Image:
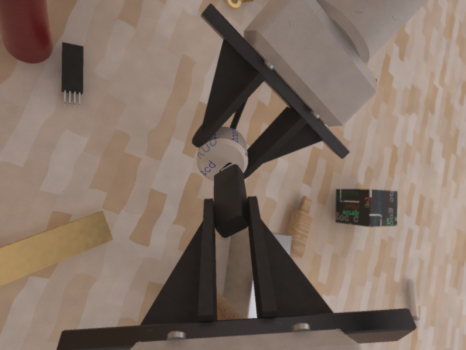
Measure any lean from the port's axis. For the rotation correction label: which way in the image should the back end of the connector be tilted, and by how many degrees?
Left, 2°
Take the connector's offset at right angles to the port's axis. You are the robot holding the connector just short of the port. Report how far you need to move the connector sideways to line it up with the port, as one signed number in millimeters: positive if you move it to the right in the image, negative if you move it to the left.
-1 mm
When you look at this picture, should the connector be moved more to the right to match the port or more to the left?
left
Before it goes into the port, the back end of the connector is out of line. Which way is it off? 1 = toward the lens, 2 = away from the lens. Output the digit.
1
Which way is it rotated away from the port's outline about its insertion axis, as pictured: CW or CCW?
CW
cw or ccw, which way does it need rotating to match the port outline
ccw
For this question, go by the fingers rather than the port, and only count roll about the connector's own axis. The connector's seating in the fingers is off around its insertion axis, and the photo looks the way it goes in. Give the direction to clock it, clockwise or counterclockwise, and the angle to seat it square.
clockwise, 30°
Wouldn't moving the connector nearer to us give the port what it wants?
No
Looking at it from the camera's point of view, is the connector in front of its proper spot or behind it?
front
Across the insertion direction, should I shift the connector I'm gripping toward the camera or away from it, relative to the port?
I should shift it away from the camera.
